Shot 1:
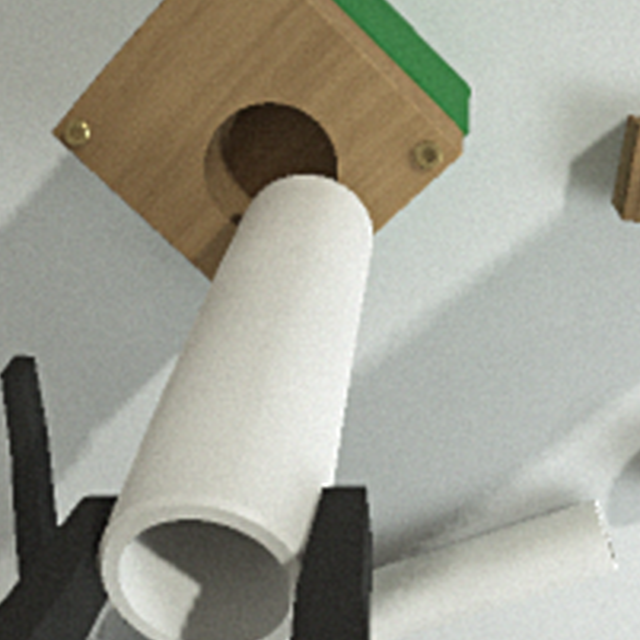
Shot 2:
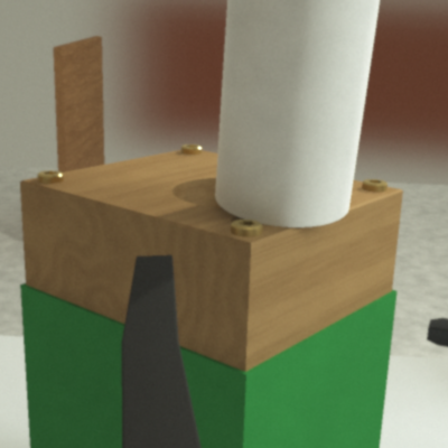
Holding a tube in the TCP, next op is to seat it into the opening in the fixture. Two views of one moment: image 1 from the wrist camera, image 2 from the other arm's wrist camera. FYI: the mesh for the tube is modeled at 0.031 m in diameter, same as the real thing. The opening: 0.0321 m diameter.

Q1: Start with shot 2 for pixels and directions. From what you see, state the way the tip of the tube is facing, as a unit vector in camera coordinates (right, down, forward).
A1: [-0.07, 0.89, 0.45]
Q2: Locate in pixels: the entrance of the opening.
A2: (236, 192)
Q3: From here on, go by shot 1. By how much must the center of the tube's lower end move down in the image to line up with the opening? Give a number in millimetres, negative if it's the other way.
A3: -16.0
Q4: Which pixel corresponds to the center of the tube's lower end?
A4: (307, 236)
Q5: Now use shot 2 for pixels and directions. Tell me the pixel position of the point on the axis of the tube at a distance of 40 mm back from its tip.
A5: (300, 21)
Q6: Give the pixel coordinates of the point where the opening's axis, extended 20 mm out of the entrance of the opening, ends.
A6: (239, 111)
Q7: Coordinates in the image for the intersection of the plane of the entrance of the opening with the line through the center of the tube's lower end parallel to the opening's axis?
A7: (281, 208)
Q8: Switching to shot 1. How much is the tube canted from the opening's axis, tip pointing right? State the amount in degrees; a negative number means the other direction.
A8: -1
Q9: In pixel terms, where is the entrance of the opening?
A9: (270, 169)
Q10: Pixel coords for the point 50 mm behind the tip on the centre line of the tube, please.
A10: (273, 341)
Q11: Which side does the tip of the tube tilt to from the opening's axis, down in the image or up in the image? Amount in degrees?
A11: Up, 7°
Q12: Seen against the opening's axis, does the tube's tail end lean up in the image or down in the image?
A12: Down
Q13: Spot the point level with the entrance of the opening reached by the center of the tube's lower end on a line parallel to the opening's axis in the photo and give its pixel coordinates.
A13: (308, 234)
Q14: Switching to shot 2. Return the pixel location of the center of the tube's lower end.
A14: (281, 199)
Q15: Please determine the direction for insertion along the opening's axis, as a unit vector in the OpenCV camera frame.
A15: [-0.03, 0.94, 0.34]
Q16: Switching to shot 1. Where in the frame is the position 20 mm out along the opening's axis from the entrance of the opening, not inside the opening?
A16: (252, 189)
